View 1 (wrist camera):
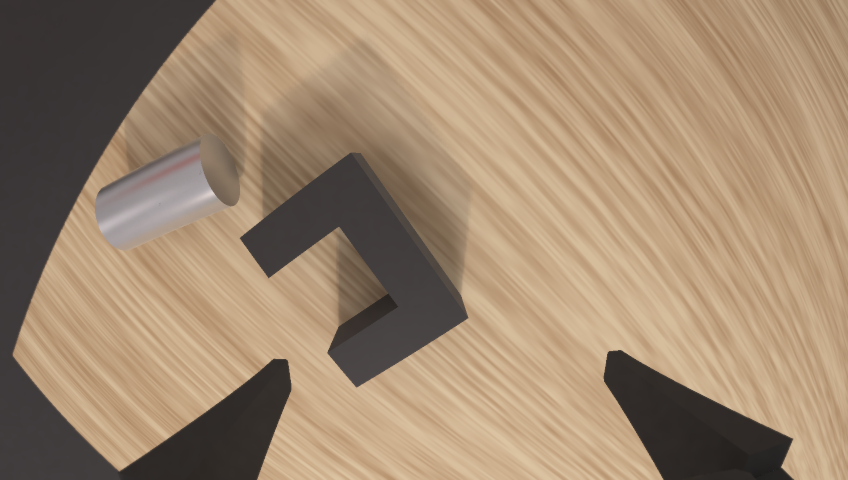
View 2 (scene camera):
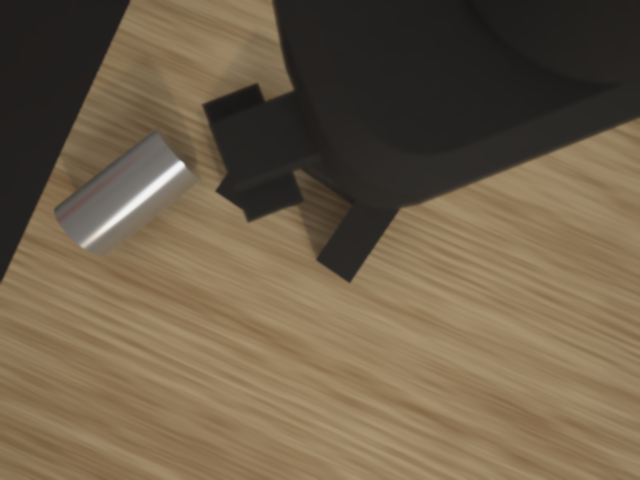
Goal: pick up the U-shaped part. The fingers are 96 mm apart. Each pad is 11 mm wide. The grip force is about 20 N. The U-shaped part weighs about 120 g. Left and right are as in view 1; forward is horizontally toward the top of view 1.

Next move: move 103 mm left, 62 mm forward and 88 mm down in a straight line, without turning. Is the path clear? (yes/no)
no
